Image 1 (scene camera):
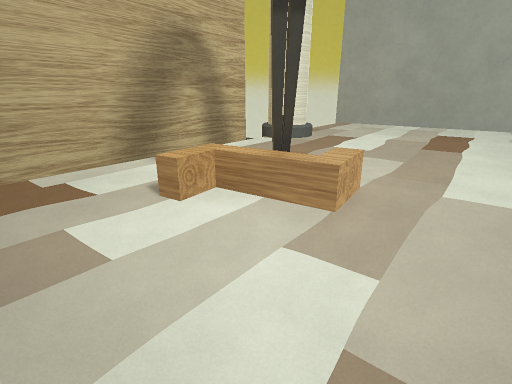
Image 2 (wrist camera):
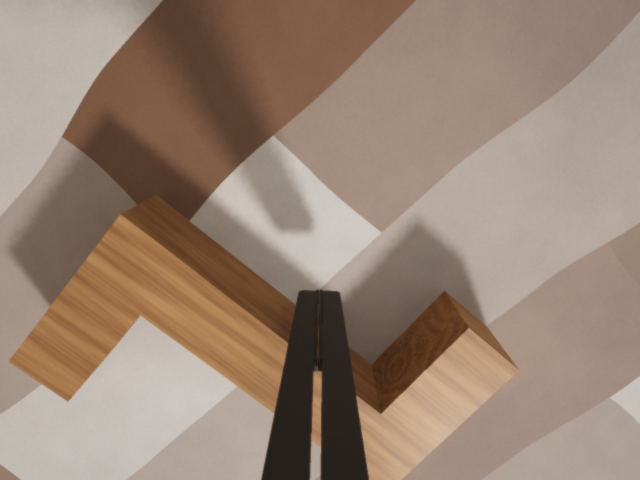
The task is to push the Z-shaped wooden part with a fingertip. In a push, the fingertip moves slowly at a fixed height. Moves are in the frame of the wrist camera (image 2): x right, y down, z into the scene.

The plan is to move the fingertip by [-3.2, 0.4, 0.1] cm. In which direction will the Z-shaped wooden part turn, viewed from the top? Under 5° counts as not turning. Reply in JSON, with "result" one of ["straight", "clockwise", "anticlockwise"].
{"result": "anticlockwise"}

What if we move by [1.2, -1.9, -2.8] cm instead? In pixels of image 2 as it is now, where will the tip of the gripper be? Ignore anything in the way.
[365, 232]

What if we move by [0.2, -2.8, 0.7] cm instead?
[325, 205]

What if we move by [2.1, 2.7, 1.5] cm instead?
[382, 368]
